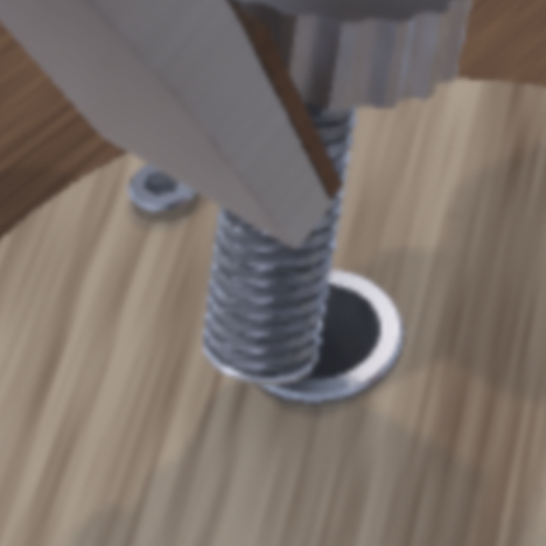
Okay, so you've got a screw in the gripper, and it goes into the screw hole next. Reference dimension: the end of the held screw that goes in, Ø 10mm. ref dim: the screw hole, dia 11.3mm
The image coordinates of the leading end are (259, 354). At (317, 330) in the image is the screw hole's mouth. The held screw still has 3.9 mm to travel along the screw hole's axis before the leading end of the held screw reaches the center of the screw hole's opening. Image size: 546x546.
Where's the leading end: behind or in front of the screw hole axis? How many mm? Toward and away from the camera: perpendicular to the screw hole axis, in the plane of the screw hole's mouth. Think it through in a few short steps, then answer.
Leading end at (259, 354), screw hole at (317, 330)
Gap along the axis ≈ 3.9 mm
Pushed straight in, it lands at (263, 383)
Its miss has a component of 45.2 px toward the viewer
Scale that way ≈ 8.74 px/mm
Offset = 45.2 / 8.74 = 5.2 mm
Final answer: 5.2 mm in front
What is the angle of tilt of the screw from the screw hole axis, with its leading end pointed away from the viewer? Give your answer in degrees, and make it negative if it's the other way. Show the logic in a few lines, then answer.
If it were straight, the screw would be seen about 41° from end-on
It's seen about 56° from end-on
Its rear end leans 56 - 41 = 15° away from the viewer, so its leading end points toward the viewer
Final answer: -15
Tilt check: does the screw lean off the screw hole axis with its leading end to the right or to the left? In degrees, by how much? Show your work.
Leading end at (259, 354)
30 mm back along its center line: (306, 27)
If it were straight, that would be at (217, 87)
The difference has a component of 96.7 px to the right
At about 13.51 px/mm, that's 96.7 / 13.51 = 7.2 mm
Its rear end leans asin(7.2 / 30) = 14° that way, so its leading end points to the left
Final answer: 14° left
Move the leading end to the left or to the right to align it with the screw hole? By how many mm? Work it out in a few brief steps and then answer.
Leading end at (259, 354), screw hole at (317, 330)
Gap along the axis ≈ 3.9 mm
Pushed straight in, it lands at (263, 383)
Its miss has a component of 61.0 px to the left
Scale that way ≈ 11.46 px/mm
Offset = 61.0 / 11.46 = 5.3 mm
Final answer: 5.3 mm right
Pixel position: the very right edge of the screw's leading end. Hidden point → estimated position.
(314, 358)
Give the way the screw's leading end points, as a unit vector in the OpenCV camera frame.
[-0.17, 0.78, 0.61]
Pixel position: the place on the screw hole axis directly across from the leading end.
(314, 301)
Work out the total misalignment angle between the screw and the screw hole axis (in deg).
20
